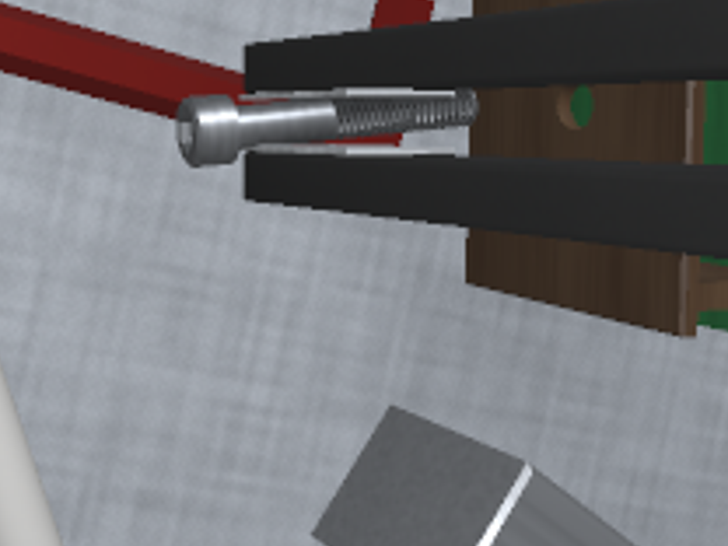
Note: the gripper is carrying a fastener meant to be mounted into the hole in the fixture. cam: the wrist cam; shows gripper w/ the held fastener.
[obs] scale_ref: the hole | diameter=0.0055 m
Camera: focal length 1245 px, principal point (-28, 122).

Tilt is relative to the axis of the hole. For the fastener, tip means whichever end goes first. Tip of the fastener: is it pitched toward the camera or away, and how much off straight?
Toward, 9°

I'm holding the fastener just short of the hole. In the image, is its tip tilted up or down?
Up

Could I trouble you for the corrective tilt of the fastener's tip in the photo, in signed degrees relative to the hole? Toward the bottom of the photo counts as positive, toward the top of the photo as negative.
+6°
